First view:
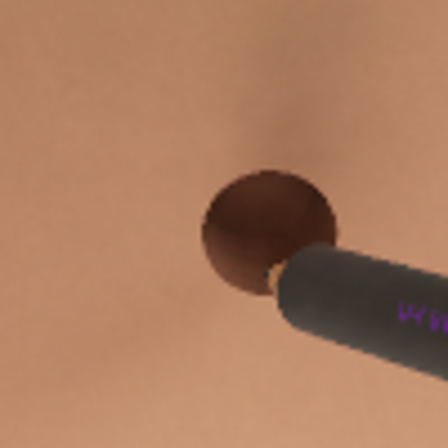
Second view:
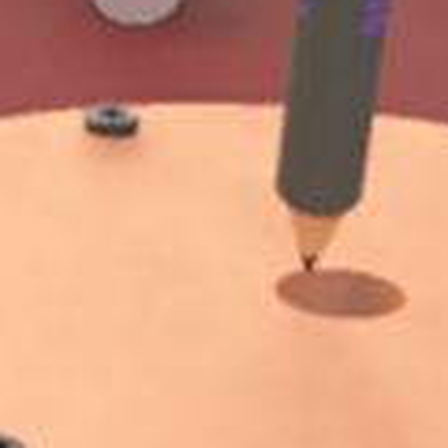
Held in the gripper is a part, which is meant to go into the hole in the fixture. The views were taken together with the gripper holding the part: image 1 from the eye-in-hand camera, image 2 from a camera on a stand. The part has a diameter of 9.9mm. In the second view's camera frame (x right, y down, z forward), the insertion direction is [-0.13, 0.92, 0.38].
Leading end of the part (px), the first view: [267, 274]
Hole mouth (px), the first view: [270, 234]
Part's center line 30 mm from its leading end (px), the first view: [395, 312]
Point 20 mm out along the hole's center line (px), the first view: [285, 286]
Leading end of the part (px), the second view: [308, 268]
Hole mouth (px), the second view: [340, 293]
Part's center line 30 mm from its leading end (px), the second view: [334, 70]
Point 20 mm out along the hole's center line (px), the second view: [356, 128]
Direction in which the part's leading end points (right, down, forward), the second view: [-0.17, 0.70, 0.69]
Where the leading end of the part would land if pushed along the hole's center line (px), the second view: [306, 284]
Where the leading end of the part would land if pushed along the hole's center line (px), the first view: [266, 269]
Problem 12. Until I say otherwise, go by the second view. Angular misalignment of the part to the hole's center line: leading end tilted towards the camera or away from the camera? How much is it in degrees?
Away, 22°
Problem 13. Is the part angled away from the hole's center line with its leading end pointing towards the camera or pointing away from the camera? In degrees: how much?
Away, 22°
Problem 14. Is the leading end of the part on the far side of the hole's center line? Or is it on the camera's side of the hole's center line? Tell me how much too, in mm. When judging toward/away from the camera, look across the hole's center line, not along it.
Far side, 1.7 mm
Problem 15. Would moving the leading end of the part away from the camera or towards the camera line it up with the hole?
Towards
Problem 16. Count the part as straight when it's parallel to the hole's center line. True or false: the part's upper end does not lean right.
false
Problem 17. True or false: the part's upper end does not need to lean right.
true
